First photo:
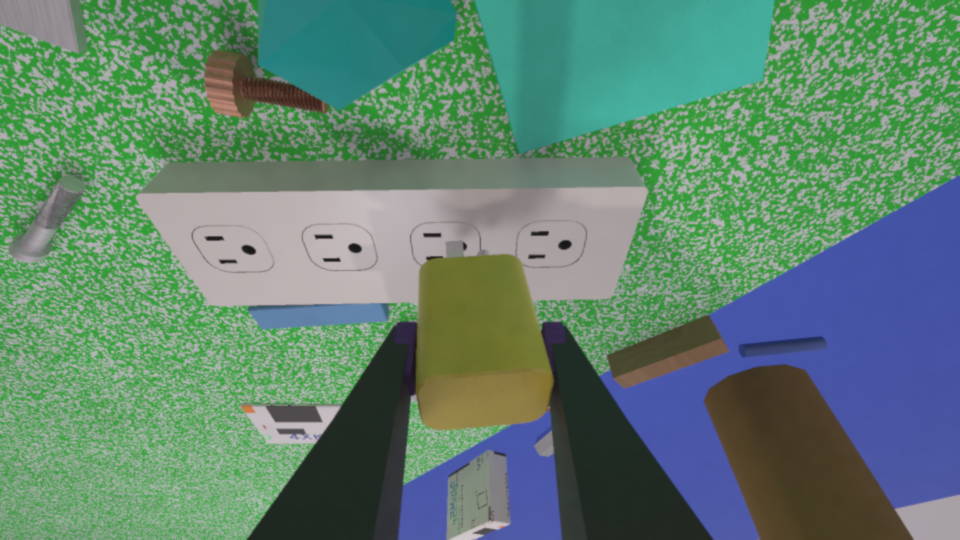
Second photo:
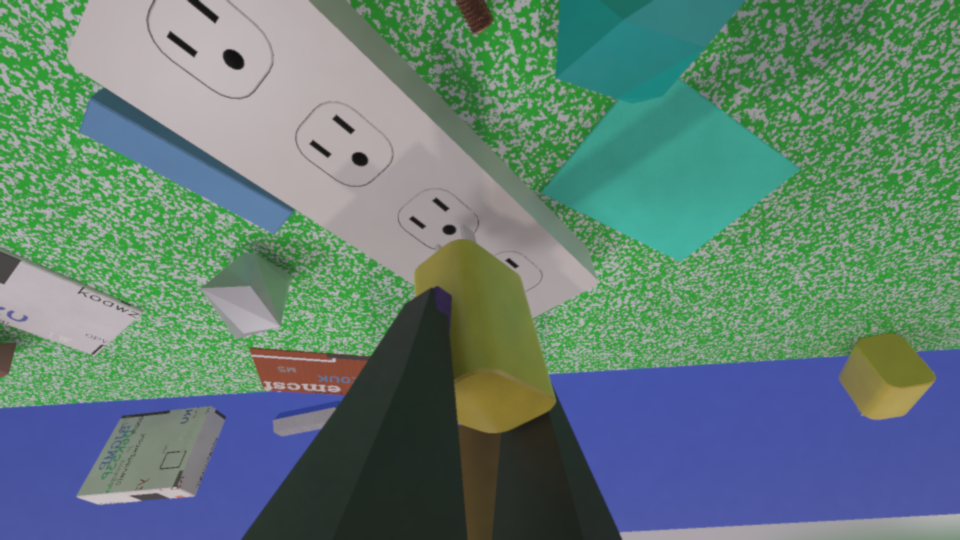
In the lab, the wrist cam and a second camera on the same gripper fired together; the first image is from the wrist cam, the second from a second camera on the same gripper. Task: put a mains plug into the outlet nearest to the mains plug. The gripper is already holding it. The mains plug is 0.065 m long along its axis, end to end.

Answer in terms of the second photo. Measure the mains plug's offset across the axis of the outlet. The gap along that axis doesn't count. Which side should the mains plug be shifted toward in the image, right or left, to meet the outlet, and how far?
Left, 9.7 mm
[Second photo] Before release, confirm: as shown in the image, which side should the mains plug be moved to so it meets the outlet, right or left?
Left
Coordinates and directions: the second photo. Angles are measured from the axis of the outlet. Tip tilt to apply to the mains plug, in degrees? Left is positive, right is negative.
-6°
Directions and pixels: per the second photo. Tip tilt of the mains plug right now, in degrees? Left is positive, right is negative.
+6°
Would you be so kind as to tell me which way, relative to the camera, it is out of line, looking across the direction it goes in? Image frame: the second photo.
Away from the camera
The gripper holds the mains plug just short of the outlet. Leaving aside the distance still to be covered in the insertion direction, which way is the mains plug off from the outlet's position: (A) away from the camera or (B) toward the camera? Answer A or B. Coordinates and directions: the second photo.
A
